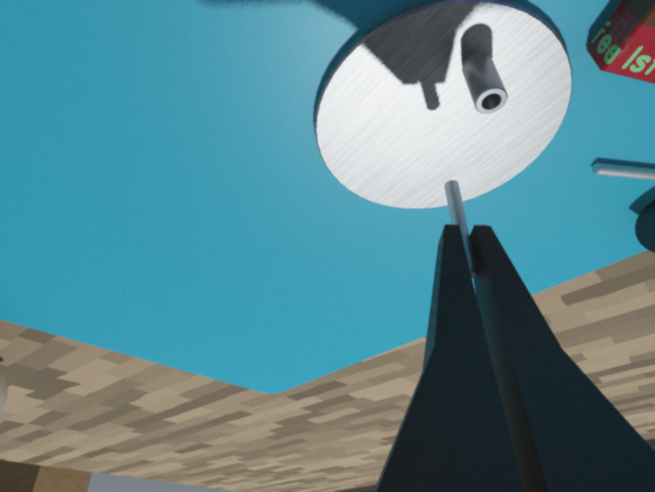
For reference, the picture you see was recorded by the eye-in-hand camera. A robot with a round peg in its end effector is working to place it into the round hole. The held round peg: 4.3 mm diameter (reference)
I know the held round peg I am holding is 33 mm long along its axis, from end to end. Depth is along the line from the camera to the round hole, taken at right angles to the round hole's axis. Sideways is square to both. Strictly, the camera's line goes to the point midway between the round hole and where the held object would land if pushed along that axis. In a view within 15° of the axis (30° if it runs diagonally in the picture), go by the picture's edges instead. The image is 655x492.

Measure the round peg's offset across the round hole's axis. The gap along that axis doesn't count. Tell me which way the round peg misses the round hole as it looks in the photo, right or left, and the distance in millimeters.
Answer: Left, 17.0 millimeters
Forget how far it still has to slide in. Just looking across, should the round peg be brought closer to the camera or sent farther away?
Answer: closer
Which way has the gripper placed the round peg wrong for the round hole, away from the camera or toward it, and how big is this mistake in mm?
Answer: Away from the camera, 19.0 mm.
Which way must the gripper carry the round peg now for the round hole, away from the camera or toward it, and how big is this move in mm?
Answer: Toward the camera, 19.0 mm.
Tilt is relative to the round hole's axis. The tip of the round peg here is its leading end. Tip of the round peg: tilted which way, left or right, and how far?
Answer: 3° to the right
